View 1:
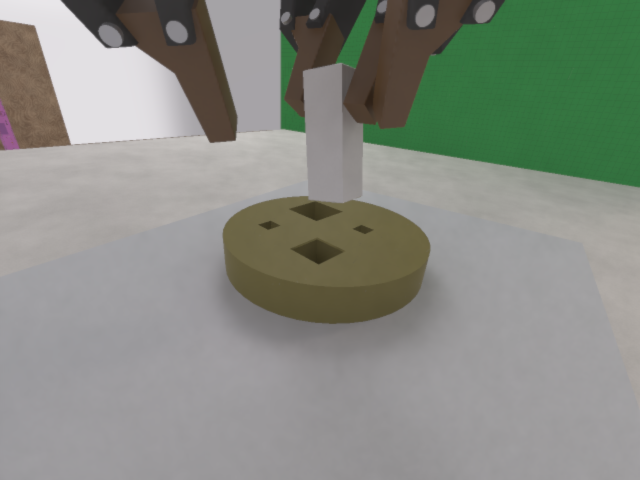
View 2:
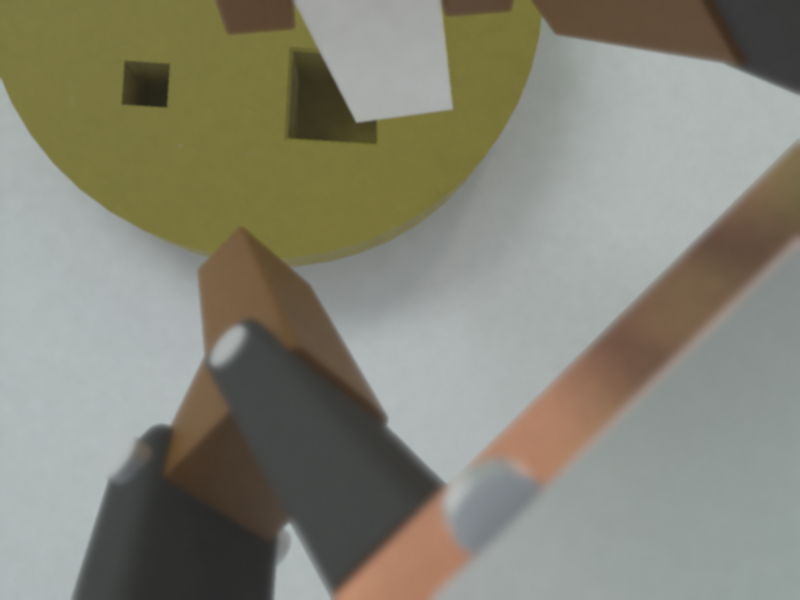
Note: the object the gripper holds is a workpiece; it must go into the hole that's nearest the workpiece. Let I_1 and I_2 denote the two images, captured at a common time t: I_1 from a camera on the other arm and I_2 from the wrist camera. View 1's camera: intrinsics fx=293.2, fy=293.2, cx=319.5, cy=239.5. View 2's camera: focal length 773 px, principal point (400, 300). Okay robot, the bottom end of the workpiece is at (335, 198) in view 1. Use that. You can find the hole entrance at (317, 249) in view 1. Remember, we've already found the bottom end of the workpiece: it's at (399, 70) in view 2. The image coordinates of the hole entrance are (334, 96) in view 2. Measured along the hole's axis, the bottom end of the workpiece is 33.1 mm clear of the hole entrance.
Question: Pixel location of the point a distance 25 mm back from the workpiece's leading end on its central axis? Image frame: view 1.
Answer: (334, 139)
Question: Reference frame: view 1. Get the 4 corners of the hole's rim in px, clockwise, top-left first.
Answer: (291, 248), (317, 238), (343, 250), (318, 263)
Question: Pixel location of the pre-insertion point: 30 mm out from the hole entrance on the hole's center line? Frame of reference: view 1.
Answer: (321, 195)
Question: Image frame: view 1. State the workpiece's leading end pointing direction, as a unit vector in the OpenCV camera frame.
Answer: [0.03, 0.95, 0.31]
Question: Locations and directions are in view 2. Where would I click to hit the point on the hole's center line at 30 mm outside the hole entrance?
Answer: (330, 45)
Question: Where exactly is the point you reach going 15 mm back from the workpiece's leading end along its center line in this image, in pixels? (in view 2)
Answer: (389, 33)
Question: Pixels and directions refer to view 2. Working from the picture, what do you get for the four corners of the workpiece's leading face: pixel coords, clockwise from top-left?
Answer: (350, 33), (440, 20), (449, 108), (359, 120)
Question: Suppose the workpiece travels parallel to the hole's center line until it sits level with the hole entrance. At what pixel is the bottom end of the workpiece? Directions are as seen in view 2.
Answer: (391, 121)
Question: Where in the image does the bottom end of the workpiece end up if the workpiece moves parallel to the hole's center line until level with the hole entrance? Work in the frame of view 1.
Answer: (329, 262)
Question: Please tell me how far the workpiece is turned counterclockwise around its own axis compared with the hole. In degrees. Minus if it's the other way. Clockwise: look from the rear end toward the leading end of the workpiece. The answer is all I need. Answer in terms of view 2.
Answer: 8.7
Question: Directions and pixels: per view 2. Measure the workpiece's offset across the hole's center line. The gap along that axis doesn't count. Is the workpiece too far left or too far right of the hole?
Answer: right
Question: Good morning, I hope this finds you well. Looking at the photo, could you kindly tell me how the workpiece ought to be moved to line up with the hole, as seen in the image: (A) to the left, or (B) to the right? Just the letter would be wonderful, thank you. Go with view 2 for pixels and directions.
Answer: A
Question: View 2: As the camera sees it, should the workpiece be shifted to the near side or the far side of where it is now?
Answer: the far side
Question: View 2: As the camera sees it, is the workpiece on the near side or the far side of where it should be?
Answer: the near side
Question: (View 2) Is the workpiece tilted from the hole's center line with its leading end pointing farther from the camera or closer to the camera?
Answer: Closer
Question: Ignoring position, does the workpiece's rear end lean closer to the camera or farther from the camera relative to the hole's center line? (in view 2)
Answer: Farther
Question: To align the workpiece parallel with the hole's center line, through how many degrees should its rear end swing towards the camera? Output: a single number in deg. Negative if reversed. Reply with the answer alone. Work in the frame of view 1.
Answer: 8.4
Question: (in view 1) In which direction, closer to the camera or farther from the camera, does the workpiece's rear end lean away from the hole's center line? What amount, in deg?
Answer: 8.4° farther
